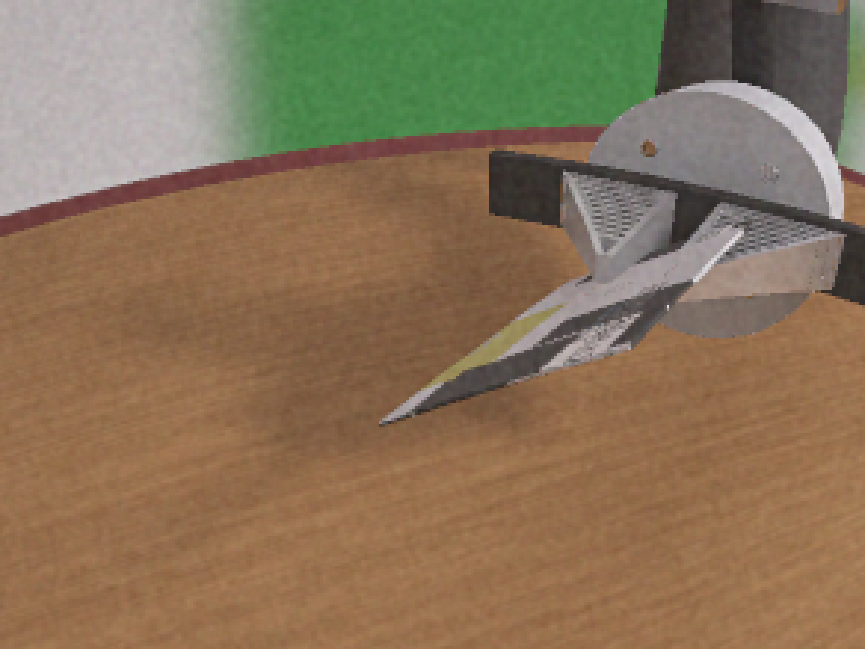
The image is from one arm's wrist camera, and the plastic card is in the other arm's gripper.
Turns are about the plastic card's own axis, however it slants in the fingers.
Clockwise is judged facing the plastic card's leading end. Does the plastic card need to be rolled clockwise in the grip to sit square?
yes
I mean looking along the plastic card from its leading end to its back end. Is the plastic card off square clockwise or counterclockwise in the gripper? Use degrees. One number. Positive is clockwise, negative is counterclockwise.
-31
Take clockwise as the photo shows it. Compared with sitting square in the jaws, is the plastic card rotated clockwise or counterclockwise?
counterclockwise
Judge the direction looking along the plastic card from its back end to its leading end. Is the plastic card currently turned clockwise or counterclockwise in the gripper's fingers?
clockwise
